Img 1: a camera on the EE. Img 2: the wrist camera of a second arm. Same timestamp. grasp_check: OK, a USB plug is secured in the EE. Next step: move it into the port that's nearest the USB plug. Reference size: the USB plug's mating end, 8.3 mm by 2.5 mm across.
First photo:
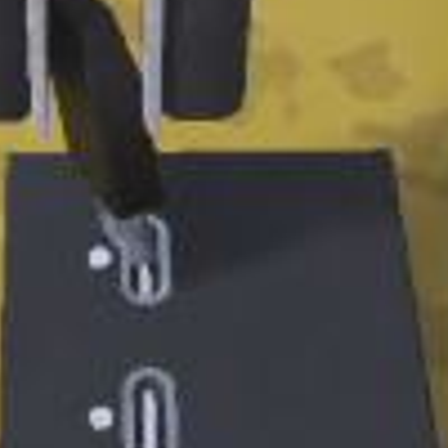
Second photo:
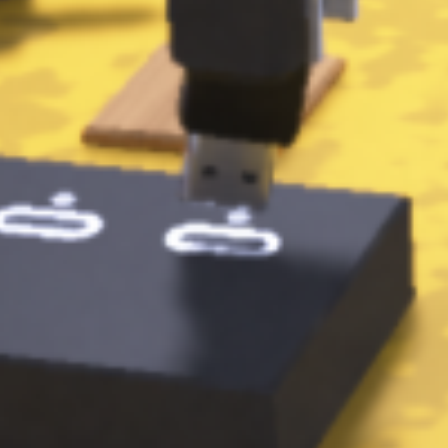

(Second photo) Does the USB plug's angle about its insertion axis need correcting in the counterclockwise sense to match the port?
No.
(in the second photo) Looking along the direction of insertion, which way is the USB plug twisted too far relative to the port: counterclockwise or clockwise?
counterclockwise
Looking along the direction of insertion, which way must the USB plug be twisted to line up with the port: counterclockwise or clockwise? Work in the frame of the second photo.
clockwise
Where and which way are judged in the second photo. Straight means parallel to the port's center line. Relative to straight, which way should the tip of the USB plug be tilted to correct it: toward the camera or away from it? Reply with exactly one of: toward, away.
away
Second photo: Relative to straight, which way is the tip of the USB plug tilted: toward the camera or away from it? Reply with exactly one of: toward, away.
toward
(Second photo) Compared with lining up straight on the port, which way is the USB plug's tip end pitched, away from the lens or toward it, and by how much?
Toward the lens, 3.9°
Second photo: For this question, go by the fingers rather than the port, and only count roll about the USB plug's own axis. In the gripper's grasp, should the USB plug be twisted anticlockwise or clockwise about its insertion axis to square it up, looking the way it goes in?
Clockwise
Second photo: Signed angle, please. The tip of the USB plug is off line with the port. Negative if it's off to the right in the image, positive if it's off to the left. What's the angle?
14.4°
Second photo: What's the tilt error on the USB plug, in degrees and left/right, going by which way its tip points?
14.4° left
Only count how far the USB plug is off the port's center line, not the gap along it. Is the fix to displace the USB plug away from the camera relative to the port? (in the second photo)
No
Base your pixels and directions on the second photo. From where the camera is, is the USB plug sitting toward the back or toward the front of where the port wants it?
back
